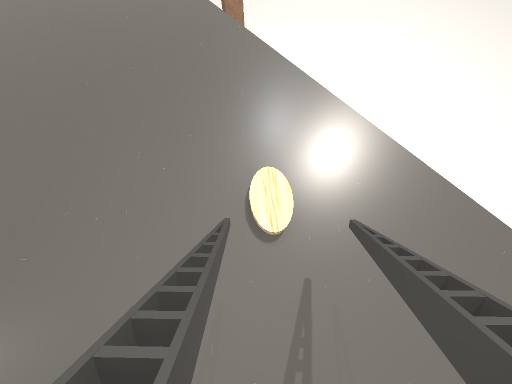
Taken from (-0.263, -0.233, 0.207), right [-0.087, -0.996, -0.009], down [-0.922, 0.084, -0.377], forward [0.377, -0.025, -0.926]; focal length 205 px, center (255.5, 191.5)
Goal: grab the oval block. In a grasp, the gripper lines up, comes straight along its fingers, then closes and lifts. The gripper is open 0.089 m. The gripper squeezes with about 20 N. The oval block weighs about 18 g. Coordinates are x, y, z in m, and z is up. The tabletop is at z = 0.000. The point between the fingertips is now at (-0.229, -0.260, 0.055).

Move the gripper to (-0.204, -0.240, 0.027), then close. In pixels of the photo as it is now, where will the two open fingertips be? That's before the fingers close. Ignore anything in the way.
(211, 205) and (307, 206)

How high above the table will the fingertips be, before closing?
0.027 m

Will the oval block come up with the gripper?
No.

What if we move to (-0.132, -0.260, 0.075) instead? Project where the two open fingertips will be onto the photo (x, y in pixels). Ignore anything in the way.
(222, 103) and (329, 104)

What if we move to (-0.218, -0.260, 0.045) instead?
(231, 212) and (340, 213)

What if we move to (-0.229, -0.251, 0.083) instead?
(210, 212) and (353, 214)

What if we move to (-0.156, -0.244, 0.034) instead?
(214, 156) and (305, 157)

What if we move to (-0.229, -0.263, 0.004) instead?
(240, 234) and (331, 235)

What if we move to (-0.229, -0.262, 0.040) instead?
(235, 226) and (343, 227)

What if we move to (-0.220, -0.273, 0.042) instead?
(247, 214) and (355, 215)

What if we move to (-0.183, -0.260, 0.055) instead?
(228, 168) and (334, 169)
